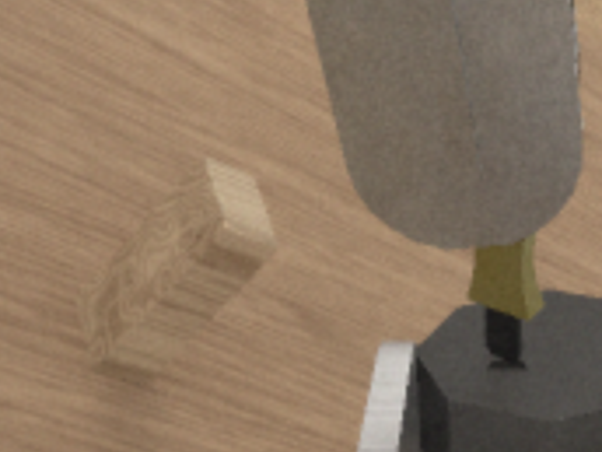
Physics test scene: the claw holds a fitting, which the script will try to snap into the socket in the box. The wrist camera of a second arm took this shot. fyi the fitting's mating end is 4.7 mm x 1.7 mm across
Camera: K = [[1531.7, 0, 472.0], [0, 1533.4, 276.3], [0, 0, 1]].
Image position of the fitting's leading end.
[506, 357]

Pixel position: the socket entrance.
[507, 365]

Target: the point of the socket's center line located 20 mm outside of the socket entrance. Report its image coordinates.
[503, 207]

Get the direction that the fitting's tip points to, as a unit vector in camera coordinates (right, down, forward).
[0.04, 0.81, 0.59]

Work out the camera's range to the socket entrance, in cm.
17.9 cm

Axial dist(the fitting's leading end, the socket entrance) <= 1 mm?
Yes

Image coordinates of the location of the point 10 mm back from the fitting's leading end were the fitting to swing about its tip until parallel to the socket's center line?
[505, 280]

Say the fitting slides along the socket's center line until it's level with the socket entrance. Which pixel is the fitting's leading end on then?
[506, 359]

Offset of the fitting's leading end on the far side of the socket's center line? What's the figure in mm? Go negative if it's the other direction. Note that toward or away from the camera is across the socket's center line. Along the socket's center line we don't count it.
1.3

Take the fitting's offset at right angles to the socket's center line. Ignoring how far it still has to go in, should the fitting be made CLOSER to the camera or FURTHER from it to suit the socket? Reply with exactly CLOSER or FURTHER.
CLOSER

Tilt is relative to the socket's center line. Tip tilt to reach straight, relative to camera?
10° toward the camera.

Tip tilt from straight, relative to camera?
10° away from the camera.

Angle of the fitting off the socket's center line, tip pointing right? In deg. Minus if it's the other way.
0

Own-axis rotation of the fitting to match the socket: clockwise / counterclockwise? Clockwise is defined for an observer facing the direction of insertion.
Counterclockwise
